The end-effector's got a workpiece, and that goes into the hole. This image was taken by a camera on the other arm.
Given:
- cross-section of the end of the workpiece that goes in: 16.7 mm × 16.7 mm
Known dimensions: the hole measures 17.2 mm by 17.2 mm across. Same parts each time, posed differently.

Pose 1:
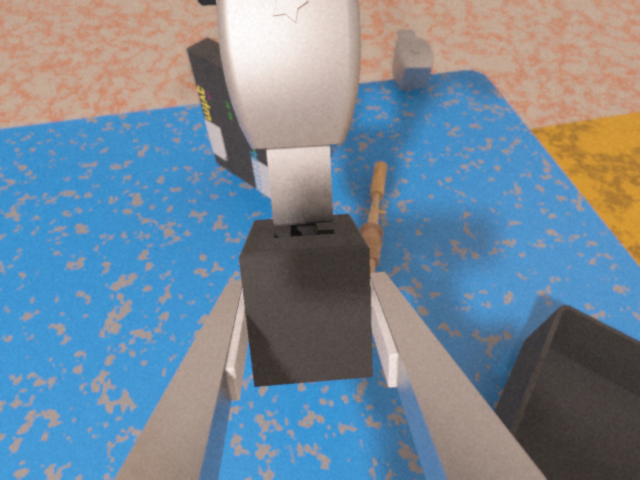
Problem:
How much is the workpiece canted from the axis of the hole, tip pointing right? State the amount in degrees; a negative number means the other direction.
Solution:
0
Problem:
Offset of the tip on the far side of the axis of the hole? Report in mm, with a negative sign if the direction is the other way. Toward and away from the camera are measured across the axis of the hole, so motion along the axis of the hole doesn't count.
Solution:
0.0
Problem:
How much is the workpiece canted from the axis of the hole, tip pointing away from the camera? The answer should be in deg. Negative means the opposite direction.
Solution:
0
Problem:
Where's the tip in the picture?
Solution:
x=303, y=217
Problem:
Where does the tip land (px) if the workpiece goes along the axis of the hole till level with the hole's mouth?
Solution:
x=303, y=228
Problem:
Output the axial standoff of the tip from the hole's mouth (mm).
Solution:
3.2 mm

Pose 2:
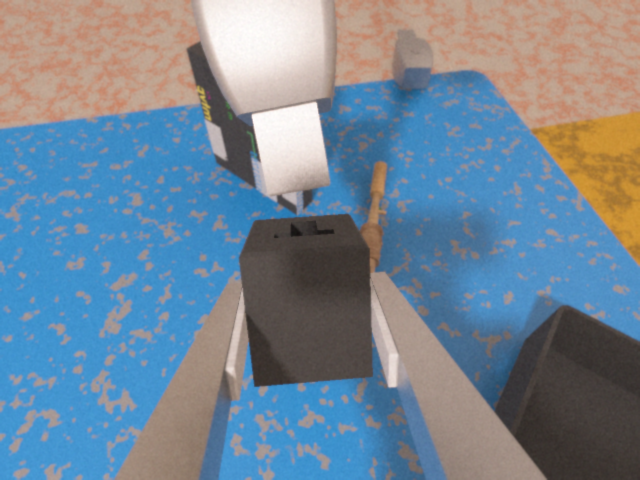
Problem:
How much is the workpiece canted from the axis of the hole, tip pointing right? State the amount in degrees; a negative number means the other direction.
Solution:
7
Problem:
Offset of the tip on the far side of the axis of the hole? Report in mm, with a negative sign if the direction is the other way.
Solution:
-4.5
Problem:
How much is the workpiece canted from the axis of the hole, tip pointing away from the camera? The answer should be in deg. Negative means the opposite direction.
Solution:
-9
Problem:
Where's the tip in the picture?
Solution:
x=301, y=190
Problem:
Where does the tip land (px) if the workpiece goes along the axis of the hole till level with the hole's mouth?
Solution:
x=304, y=232
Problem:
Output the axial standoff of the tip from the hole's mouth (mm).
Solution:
12.1 mm

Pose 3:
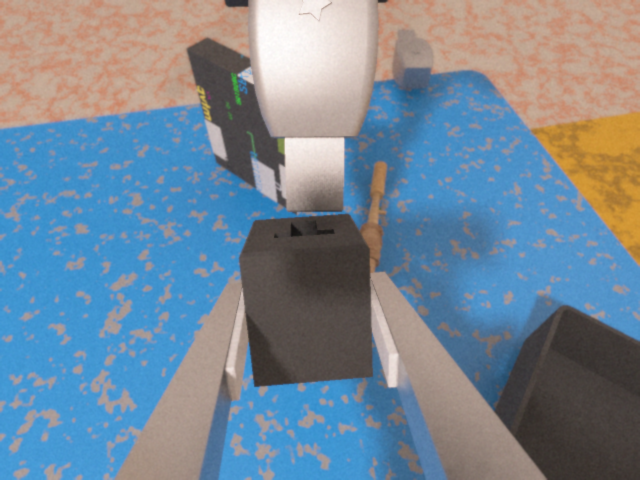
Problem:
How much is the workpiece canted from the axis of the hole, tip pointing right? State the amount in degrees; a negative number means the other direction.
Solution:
-3
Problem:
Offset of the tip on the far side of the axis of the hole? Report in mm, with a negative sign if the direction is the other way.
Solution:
6.5
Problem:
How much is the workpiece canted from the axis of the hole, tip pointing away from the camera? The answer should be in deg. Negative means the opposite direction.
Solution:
-4
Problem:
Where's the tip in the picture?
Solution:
x=315, y=208
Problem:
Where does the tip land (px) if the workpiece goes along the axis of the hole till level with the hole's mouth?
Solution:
x=315, y=222
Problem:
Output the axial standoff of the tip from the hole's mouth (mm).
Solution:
4.5 mm

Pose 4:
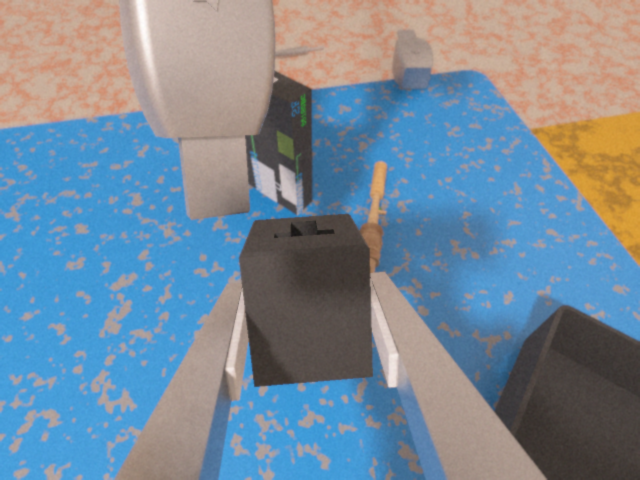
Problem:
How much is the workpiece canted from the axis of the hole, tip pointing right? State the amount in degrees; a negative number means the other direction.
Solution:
-2
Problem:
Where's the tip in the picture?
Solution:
x=213, y=211
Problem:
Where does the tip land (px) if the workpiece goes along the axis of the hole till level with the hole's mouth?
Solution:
x=216, y=234
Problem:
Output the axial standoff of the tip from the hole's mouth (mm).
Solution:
7.1 mm

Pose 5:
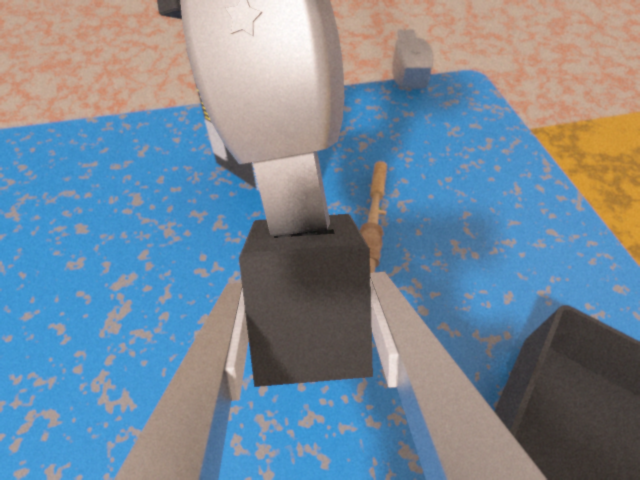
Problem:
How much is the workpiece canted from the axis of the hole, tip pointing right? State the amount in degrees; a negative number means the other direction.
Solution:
7
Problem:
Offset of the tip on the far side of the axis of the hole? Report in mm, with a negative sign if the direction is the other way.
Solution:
-1.6
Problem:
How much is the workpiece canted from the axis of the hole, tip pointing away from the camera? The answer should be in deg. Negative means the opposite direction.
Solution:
0
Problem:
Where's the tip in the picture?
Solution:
x=305, y=224
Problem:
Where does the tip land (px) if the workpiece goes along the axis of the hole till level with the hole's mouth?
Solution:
x=305, y=229
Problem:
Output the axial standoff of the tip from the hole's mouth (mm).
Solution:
1.4 mm

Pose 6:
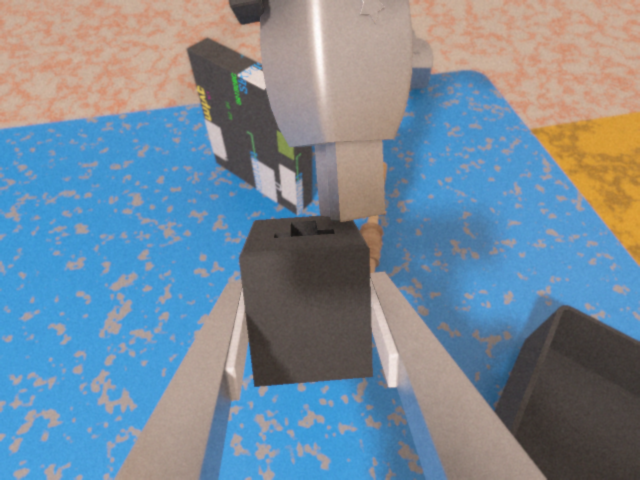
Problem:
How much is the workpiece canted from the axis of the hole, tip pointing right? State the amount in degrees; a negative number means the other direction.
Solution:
1
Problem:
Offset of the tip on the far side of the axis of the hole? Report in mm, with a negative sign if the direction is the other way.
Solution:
1.4
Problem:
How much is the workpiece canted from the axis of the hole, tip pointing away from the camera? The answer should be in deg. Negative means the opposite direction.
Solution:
-5
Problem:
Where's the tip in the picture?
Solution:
x=345, y=216
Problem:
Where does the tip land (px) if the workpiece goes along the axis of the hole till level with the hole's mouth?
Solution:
x=346, y=224
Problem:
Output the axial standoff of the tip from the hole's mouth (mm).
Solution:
2.7 mm

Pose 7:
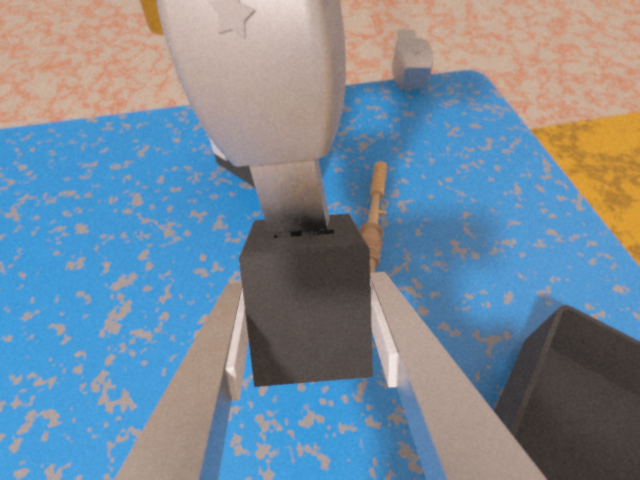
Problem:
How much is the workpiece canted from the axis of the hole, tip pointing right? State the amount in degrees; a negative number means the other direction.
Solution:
8
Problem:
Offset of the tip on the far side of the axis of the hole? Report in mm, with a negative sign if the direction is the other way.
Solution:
-3.7
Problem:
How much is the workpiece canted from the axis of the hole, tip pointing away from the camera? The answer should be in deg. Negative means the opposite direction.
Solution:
16
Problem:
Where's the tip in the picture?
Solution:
x=303, y=216
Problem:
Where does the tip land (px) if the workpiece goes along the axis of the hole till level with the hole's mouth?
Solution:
x=304, y=231
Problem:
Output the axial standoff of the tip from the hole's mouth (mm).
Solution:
4.5 mm

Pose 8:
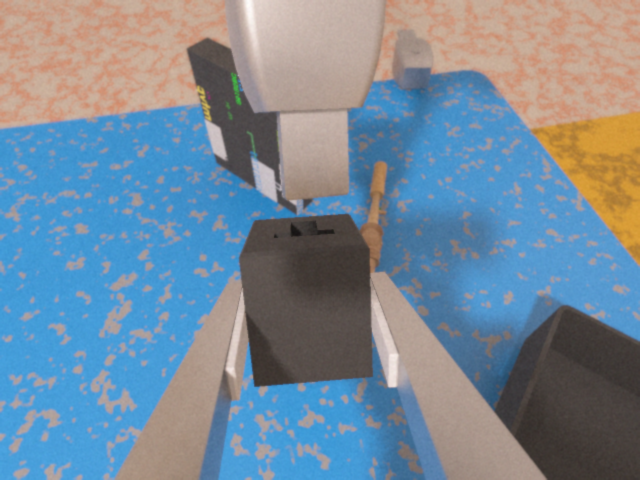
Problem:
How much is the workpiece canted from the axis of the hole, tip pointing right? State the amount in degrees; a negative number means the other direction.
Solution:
-1
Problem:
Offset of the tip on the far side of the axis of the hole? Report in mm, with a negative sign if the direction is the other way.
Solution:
-8.2
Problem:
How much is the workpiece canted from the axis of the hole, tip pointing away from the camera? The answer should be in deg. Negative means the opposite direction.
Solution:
1
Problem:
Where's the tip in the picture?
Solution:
x=310, y=192
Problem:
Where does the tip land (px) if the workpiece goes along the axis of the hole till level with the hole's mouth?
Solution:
x=312, y=234
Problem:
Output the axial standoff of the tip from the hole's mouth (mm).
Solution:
12.1 mm
